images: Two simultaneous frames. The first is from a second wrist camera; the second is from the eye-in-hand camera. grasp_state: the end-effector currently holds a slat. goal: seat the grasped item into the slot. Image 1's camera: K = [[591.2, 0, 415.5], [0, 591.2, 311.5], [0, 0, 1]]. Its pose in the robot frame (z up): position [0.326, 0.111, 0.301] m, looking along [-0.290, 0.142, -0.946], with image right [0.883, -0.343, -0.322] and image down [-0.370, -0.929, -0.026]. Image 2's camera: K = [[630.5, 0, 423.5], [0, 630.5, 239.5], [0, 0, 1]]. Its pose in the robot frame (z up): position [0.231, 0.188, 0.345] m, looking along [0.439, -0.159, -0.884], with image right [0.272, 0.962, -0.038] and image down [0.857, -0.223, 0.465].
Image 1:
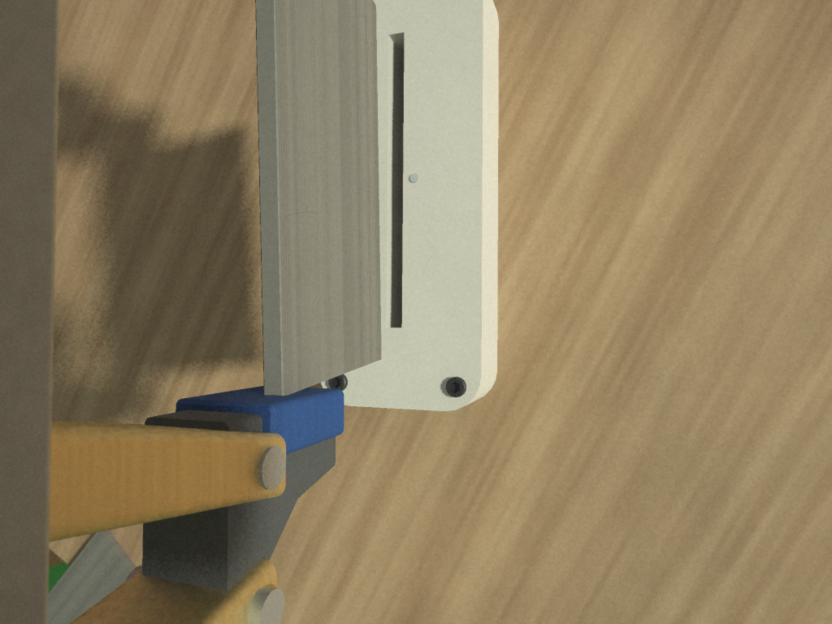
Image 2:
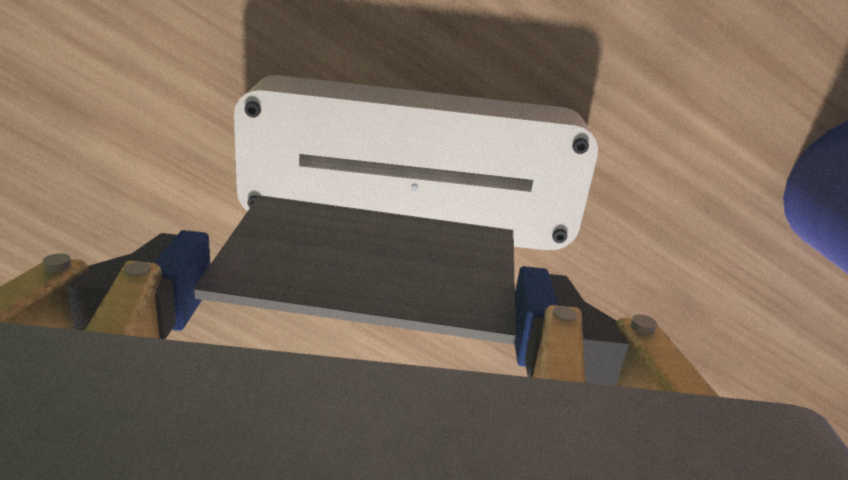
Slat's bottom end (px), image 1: [372, 184]
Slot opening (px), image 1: [395, 179]
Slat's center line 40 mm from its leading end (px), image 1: [273, 129]
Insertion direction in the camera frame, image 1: [0.32, 0.03, 0.95]
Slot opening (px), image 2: [415, 173]
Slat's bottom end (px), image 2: [384, 216]
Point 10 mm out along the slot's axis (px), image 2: [414, 186]
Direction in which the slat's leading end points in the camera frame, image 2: [0.11, -0.53, 0.84]
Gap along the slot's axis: 22.6 mm
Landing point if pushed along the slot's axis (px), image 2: [392, 183]
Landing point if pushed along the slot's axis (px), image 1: [411, 207]

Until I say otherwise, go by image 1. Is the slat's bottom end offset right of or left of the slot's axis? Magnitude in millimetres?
Right, 3.9 mm

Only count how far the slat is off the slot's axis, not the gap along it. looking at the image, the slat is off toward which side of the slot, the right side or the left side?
the right side

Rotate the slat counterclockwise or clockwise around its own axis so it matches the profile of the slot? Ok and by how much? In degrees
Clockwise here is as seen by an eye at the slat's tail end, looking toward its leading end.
0°

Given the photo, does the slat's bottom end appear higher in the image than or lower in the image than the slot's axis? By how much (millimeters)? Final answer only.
Lower, 6.7 mm

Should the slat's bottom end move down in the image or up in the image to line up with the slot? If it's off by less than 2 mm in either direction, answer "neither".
Up

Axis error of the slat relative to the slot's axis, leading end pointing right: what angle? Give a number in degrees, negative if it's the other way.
-5

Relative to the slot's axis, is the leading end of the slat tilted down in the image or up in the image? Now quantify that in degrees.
Up, 4°

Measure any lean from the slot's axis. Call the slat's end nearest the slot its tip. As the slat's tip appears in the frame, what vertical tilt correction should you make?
Tip tilted down

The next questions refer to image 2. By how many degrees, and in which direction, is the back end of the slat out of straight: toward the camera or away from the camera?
5°, away from the camera

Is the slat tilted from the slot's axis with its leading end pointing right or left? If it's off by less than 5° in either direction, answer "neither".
neither

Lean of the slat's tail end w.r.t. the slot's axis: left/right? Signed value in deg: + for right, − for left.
-3
